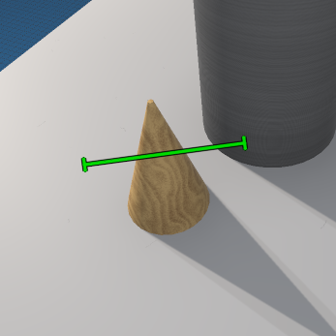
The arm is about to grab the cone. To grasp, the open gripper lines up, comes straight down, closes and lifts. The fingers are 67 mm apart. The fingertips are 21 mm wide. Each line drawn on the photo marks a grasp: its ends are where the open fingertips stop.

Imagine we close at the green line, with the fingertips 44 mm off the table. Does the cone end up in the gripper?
Yes
